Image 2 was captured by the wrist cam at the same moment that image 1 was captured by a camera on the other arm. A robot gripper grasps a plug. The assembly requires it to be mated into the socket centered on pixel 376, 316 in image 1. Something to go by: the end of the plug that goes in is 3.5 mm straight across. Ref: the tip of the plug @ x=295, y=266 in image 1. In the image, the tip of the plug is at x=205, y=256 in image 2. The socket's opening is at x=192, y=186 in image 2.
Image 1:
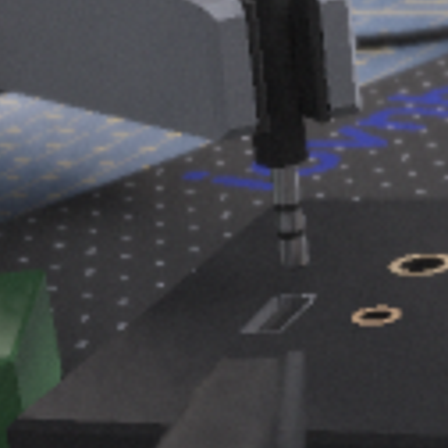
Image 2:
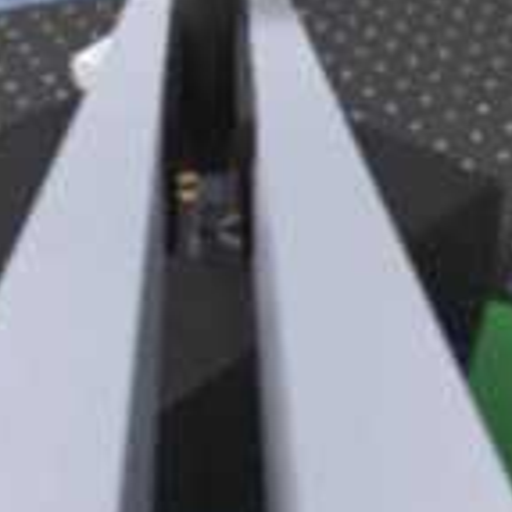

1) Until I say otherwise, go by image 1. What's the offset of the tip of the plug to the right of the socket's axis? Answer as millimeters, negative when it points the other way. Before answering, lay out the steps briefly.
Bottom at x=295, y=266, socket at x=376, y=316
Gap along the axis ≈ 1.5 mm
Pushed straight in, it lands at x=297, y=277
Its miss has a component of 74.1 px to the left
Scale that way ≈ 8.1 px/mm
Offset = 74.1 / 8.1 = 9.1 mm
Answer: -9.1
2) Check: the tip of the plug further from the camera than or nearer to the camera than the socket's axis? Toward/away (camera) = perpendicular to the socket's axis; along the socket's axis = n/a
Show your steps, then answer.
Image 1: bottom at x=295, y=266, socket at x=376, y=316
Image 2: bottom at x=205, y=256, socket at x=192, y=186
Let g be the gap along the axis, d the offset away from image 1's camera, and s the offset to the right in image 1
s ≈ -9.2 mm
In image 1 it looks 7.3 mm out along the axis: 0.94 g + 0.34 d + 0.01 s = 7.3
In image 2 it looks -9.0 mm out along the axis: 0.85 g - 0.48 d + 0.2 s = -9.0
Solving: g = 1.5 mm, d = 17.6 mm
Answer: further
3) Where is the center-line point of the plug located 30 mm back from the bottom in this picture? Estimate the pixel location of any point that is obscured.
x=265, y=32
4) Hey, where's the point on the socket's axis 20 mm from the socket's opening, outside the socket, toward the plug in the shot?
x=359, y=152
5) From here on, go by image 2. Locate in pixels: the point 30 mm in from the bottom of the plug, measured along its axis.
x=209, y=48
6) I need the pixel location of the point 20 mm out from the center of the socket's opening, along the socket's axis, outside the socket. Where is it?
x=193, y=63
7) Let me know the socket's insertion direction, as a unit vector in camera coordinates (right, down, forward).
[-0.01, 0.93, 0.36]
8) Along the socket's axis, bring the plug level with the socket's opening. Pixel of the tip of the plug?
x=205, y=266
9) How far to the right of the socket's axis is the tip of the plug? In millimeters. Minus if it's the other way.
+1.8
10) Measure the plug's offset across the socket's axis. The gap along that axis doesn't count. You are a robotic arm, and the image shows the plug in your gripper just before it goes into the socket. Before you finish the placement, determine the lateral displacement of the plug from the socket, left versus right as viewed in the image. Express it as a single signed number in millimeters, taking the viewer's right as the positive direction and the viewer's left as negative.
+1.8 mm
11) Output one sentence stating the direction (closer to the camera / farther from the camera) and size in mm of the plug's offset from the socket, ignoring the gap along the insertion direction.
The plug is 19.8 mm closer to the camera.
